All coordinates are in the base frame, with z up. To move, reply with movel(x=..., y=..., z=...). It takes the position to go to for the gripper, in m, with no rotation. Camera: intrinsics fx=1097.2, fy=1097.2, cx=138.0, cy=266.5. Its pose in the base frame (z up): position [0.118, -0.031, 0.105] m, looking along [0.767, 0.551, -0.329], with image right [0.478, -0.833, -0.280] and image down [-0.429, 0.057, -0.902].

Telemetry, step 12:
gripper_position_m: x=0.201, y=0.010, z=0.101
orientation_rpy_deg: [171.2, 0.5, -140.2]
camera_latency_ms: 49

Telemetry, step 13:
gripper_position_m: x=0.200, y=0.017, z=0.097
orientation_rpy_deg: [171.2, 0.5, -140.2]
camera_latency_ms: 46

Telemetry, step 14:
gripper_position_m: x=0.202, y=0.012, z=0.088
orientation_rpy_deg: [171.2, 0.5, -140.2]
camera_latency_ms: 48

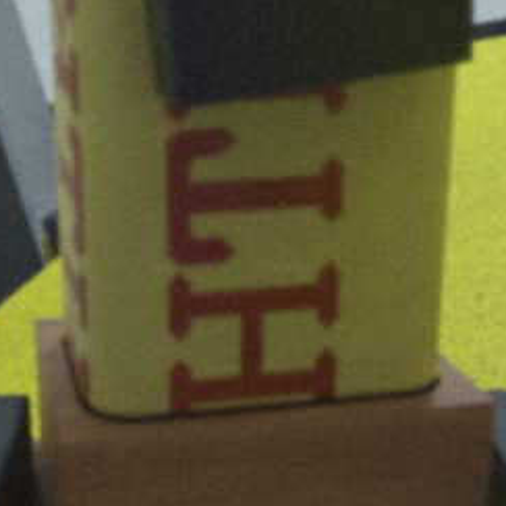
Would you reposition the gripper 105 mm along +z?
movel(x=0.202, y=0.012, z=0.193)

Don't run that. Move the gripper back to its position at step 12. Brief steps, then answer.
Now at x=0.202, y=0.012, z=0.088
Move by x=-0.001, y=-0.002, z=0.013
x: 0.202 - 0.001 = 0.201
y: 0.012 - 0.002 = 0.010
z: 0.088 + 0.013 = 0.101
Answer: movel(x=0.201, y=0.010, z=0.101)

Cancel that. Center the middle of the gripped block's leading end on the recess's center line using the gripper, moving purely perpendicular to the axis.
movel(x=0.202, y=0.012, z=0.088)
